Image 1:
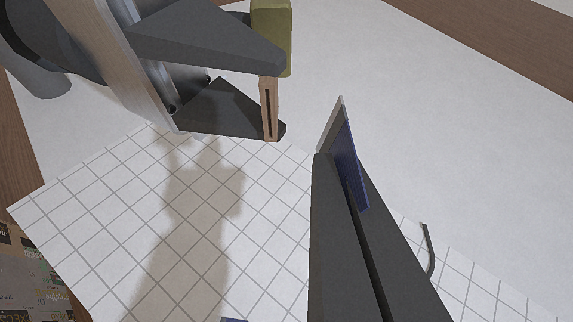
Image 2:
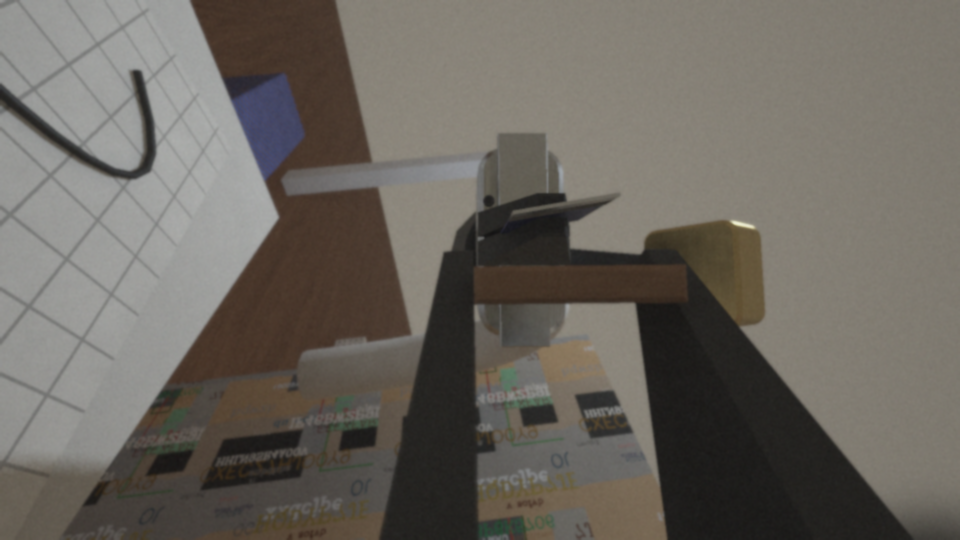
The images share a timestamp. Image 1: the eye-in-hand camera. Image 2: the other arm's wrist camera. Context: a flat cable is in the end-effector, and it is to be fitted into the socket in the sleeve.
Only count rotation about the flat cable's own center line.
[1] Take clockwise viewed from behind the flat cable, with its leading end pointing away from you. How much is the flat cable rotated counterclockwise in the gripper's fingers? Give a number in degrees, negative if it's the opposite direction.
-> -10
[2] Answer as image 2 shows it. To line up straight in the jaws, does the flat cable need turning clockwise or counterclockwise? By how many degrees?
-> 10° clockwise
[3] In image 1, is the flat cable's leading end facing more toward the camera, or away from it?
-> Away
